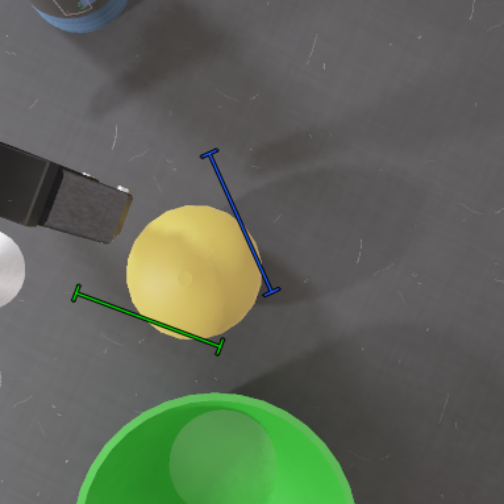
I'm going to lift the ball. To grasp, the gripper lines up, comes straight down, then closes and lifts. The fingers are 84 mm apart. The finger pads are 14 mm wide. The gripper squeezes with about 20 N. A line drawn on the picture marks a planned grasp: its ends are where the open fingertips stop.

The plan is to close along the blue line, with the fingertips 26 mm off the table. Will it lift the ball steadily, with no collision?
No.
